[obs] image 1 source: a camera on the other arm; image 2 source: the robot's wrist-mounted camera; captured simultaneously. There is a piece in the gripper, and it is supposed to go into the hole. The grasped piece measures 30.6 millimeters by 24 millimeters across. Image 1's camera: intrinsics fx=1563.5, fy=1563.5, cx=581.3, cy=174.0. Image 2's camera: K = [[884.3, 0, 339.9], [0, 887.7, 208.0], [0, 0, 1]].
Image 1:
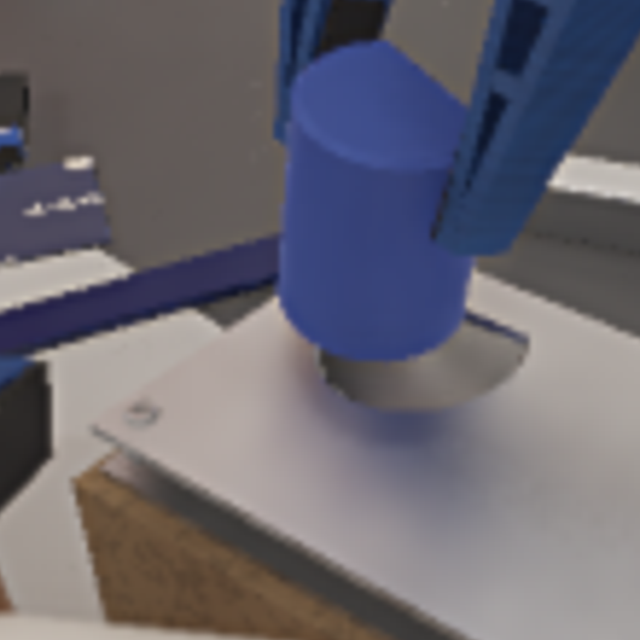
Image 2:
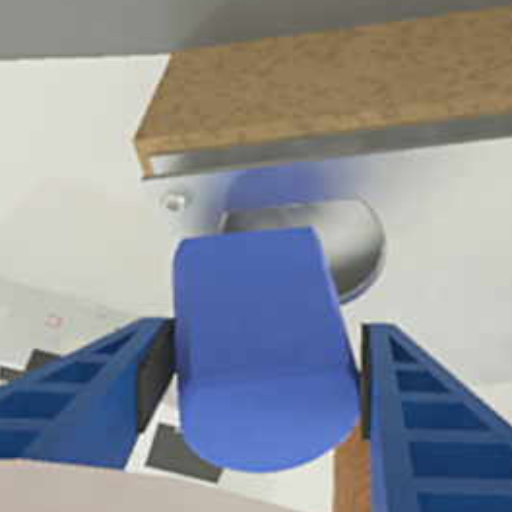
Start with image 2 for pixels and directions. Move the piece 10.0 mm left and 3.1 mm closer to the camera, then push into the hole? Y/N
No. That move goes the wrong way. Tilt the piece's tail end 13° left and 5° farther from the camera, pivoting on its leading end. Twist it 11° counterclockwise, as seen from its tail end. Move the piece 10.0 mm right and 3.1 mm closer to the camera. Then guide it straight in.
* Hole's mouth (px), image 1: [421, 341]
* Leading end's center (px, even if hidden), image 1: [372, 298]
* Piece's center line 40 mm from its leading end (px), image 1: [397, 102]
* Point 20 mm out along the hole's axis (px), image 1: [412, 237]
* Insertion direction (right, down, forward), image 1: [0.02, 0.86, 0.52]
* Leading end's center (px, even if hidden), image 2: [248, 264]
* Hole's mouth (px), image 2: [301, 248]
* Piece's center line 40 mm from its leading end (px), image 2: [273, 409]
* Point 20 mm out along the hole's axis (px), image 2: [292, 315]
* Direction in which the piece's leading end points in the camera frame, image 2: [-0.19, -0.54, 0.82]
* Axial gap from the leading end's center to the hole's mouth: 4.0 mm
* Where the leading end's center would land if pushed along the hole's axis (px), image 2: [251, 252]
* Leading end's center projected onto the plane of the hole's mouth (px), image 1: [374, 318]
